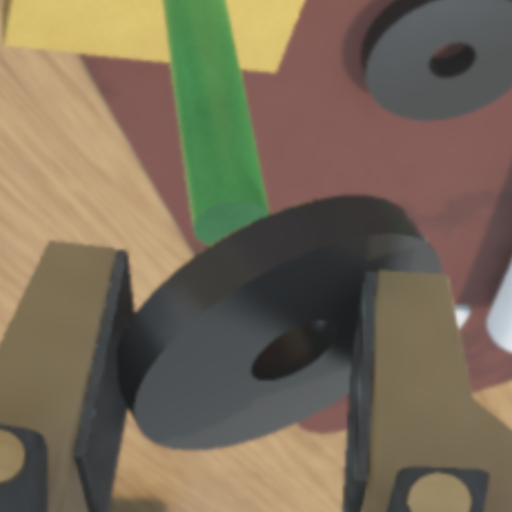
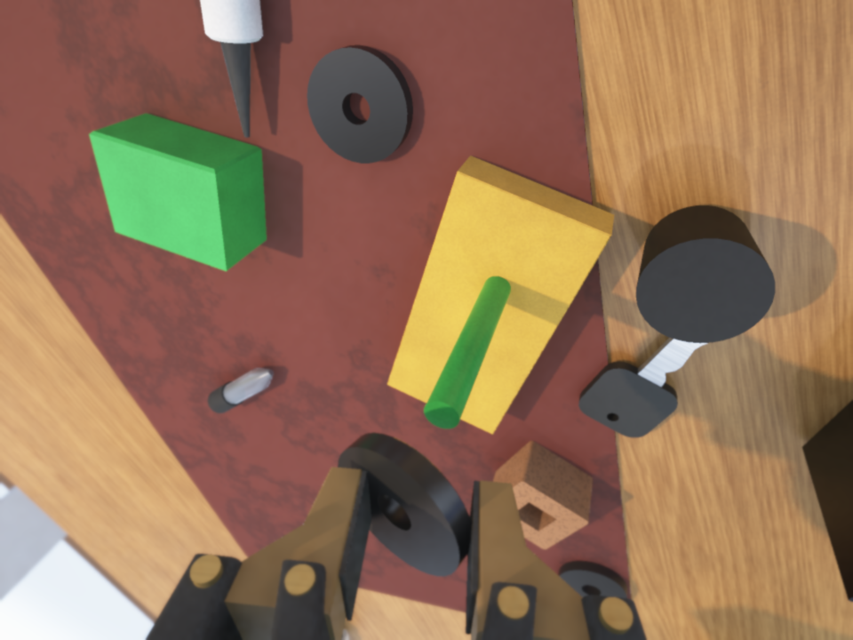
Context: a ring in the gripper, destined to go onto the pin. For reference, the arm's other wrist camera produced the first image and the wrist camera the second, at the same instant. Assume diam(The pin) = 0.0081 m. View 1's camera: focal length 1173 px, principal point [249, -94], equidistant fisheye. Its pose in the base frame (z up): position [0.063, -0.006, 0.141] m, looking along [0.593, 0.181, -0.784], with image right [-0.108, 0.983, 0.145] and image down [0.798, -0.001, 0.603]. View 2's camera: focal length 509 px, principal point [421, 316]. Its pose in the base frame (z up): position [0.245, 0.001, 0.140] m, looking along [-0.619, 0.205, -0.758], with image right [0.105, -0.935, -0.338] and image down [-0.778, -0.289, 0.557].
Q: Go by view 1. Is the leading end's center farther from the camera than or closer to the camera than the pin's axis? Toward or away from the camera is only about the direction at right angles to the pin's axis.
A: Closer
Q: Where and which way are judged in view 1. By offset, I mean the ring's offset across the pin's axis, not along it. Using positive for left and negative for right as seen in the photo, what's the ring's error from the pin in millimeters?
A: -2.0 mm
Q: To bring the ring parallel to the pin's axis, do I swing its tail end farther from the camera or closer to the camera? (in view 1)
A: Closer
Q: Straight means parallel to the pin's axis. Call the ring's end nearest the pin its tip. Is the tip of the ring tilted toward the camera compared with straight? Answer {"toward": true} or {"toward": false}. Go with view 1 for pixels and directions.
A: {"toward": true}
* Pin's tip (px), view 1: [232, 225]
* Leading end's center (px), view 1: [268, 310]
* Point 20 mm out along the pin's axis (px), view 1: [261, 389]
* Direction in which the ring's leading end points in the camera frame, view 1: [-0.45, -0.56, 0.70]
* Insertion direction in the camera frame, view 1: [-0.15, -0.60, 0.78]
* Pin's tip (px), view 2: [441, 415]
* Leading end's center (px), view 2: [410, 495]
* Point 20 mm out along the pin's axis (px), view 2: [408, 491]
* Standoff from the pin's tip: 0.0160 m
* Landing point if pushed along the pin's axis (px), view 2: [435, 437]
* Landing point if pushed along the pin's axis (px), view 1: [243, 178]
